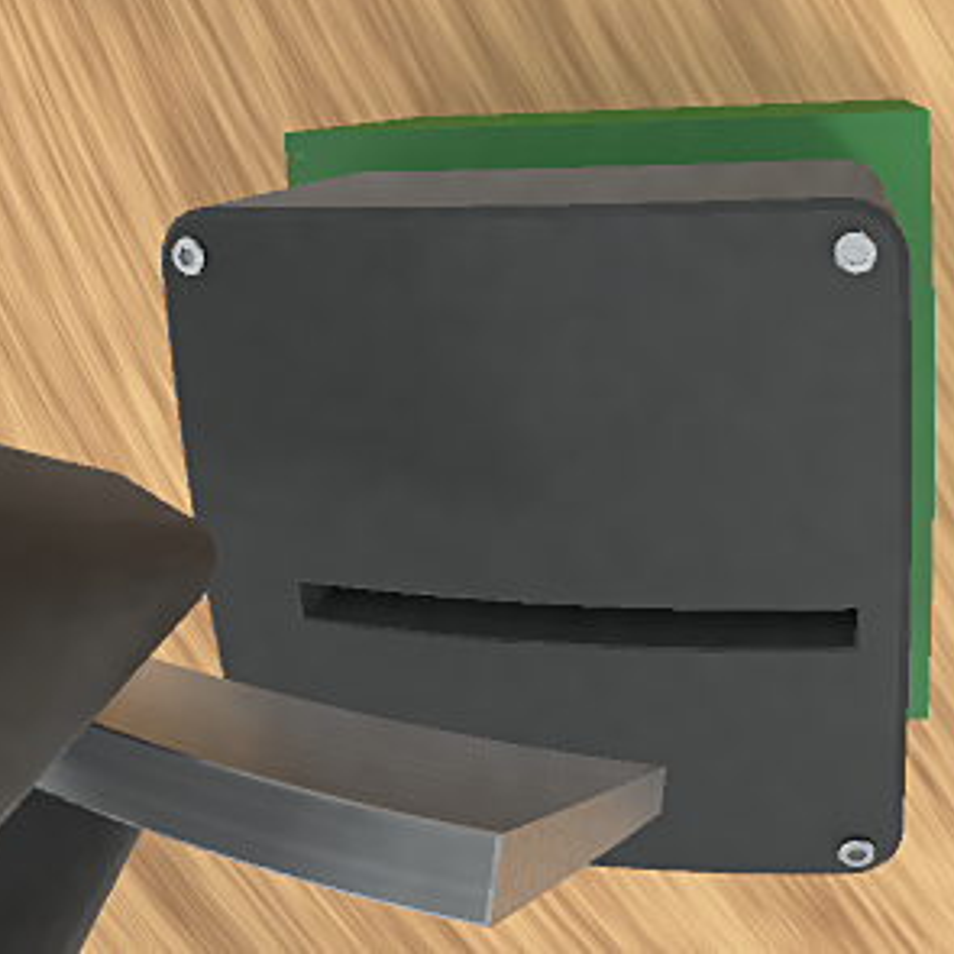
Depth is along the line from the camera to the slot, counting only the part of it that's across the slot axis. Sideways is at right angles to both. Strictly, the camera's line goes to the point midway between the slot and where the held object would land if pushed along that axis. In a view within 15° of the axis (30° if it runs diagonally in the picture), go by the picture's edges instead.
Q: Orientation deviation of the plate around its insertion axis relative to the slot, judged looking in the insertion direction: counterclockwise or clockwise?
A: clockwise
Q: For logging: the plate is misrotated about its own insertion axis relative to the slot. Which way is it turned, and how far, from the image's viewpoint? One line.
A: clockwise 5.3 degrees
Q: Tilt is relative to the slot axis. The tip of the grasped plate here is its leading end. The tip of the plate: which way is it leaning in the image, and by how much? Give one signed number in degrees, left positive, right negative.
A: -15.6°
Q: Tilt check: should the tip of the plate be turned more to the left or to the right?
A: left
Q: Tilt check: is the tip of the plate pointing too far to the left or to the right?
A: right
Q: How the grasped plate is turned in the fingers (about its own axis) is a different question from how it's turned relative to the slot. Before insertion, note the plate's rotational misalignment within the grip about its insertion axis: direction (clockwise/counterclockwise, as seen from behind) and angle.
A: Counterclockwise, 23.2°
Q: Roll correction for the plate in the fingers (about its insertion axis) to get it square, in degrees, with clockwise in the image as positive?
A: 23.2°
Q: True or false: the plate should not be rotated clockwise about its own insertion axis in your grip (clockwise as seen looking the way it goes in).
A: False
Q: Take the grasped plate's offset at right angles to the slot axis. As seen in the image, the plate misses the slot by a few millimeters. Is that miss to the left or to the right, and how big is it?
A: To the left, 14.9 mm
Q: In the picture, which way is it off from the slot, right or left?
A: left
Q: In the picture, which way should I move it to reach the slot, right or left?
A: right
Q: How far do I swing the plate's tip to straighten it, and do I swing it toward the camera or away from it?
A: 28.3°, toward the camera
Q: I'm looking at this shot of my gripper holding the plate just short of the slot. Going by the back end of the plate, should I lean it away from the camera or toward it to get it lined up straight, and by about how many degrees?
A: Away from the camera, 28.3°
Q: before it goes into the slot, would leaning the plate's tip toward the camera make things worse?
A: no
